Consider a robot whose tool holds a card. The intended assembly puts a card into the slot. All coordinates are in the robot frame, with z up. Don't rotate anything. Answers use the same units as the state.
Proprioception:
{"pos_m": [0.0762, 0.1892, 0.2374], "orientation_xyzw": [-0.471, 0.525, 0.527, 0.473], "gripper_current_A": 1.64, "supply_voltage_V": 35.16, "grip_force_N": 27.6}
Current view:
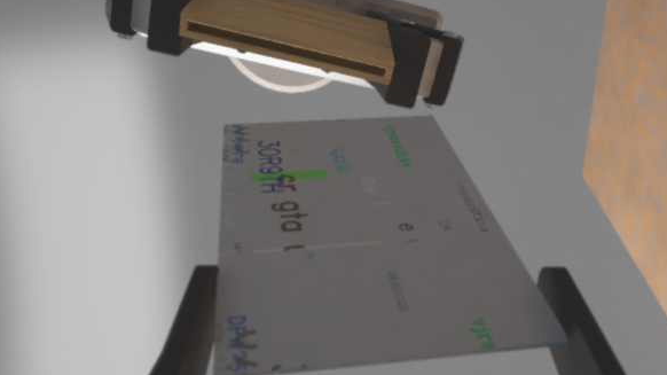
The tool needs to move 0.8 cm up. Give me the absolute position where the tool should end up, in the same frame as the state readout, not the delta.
[0.0762, 0.1892, 0.2454]
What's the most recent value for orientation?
[-0.471, 0.525, 0.527, 0.473]
